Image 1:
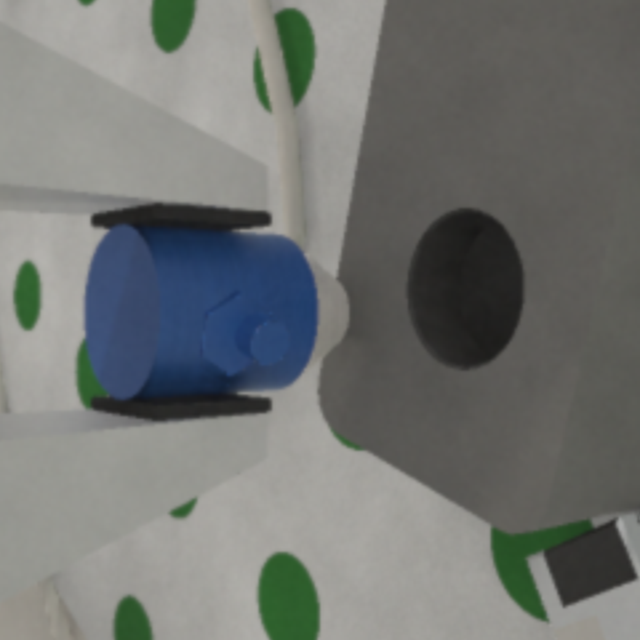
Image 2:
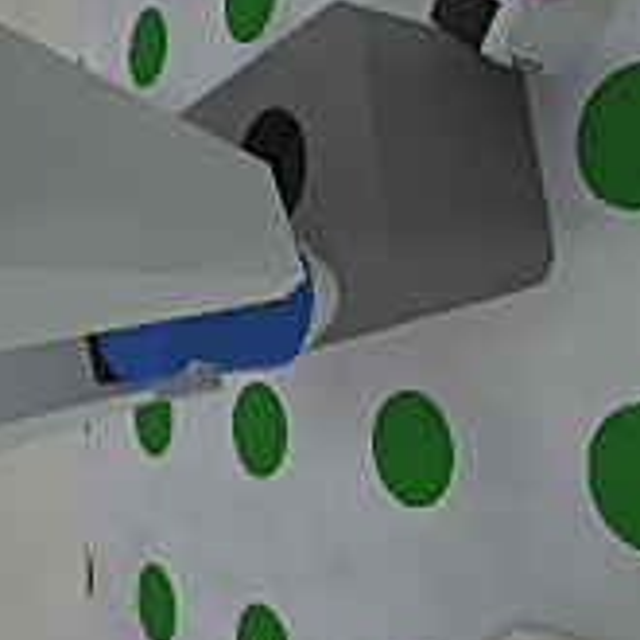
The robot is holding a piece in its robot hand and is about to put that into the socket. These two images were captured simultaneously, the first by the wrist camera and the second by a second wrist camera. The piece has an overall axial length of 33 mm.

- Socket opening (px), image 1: (462, 289)
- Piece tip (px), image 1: (327, 312)
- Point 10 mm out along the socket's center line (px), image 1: (404, 287)
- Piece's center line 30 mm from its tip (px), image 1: (138, 312)
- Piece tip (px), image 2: (317, 295)
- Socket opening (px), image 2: (270, 168)
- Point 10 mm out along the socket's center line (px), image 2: (220, 162)
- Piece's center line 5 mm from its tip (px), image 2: (292, 295)
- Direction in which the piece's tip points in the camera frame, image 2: [0.75, -0.02, 0.66]
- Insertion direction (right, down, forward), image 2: [0.76, 0.01, 0.65]
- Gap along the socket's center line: 1.3 mm
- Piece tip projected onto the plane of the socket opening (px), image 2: (324, 295)
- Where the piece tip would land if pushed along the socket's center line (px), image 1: (334, 312)
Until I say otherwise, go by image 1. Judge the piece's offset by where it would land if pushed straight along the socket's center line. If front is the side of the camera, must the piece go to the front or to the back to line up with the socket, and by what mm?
To the front, 25.9 mm.
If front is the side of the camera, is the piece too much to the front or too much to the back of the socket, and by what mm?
Too much to the back, 25.9 mm.
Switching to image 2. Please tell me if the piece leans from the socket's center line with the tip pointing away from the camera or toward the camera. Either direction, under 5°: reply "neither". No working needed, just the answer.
neither
